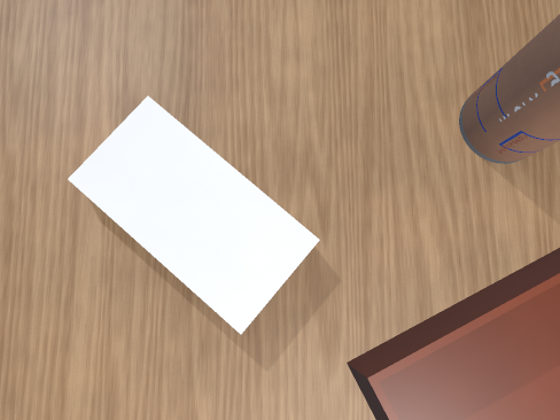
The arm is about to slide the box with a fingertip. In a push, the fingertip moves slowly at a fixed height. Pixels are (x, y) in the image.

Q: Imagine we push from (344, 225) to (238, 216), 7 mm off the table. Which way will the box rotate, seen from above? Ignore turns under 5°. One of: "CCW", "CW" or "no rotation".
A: CW
